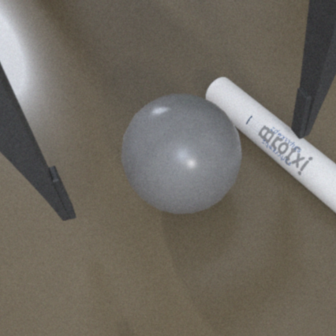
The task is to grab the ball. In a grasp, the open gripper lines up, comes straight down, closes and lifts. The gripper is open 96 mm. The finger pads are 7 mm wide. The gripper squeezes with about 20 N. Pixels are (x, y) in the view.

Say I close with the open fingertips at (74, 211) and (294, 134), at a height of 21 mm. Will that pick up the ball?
Yes
